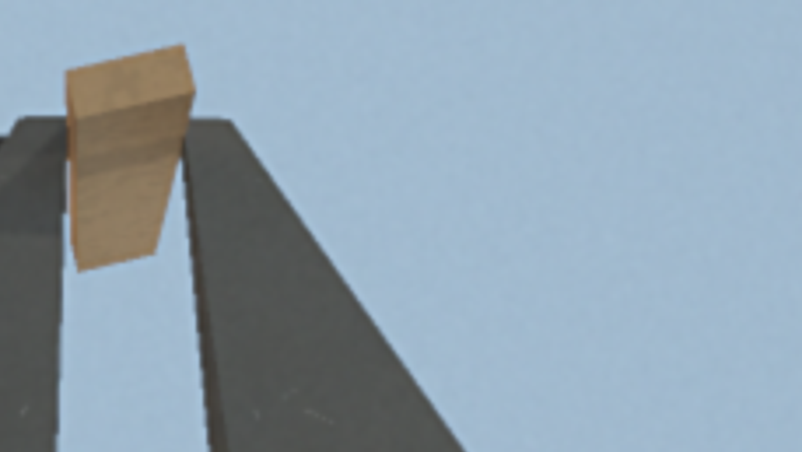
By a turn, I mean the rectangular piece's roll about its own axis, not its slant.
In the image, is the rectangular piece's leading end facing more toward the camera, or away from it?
away

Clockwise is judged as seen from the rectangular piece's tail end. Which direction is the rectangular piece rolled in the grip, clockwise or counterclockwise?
counterclockwise
